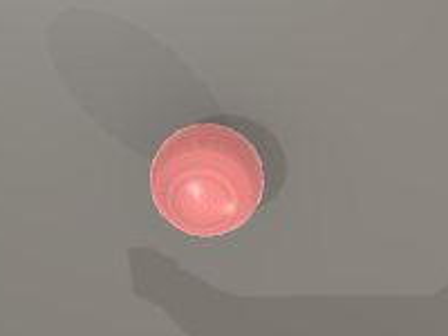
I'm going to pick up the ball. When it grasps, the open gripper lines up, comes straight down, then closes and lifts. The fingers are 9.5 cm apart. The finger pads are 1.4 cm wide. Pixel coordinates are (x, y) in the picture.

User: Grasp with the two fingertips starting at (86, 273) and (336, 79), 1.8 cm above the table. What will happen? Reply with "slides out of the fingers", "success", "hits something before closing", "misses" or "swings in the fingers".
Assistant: success
